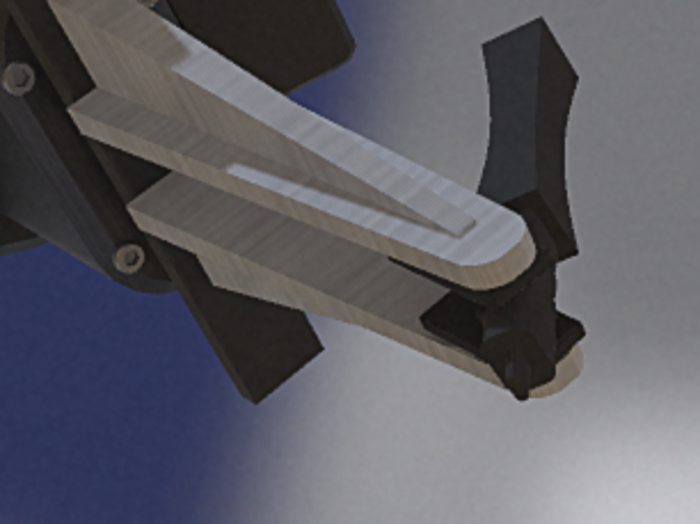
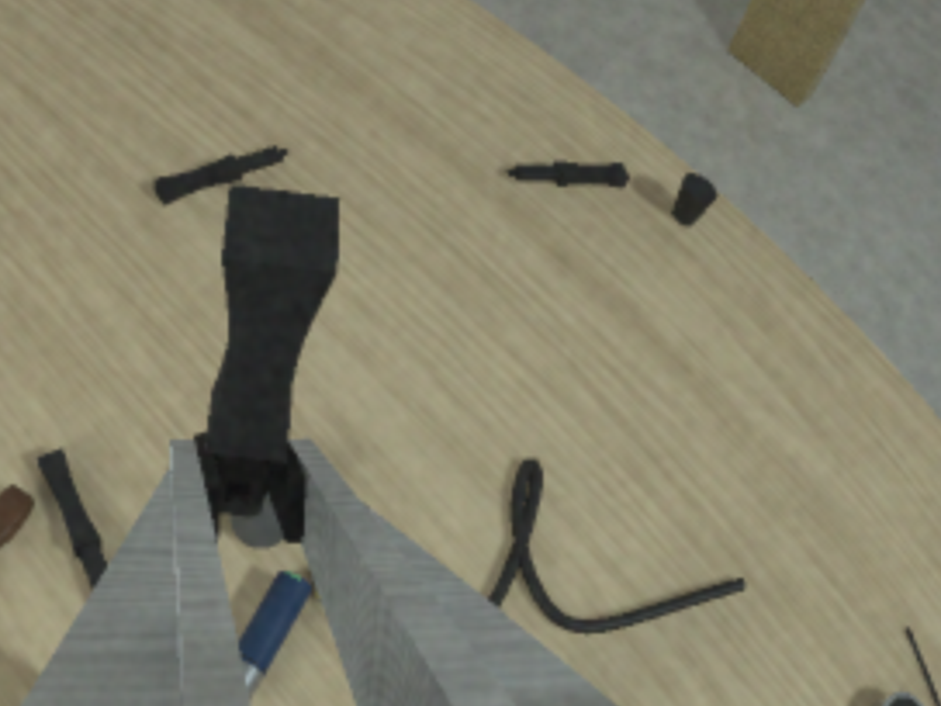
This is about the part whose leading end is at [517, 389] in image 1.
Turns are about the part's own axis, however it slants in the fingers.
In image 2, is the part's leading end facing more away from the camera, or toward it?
Away
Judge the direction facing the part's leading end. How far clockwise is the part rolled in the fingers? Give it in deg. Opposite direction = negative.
-9
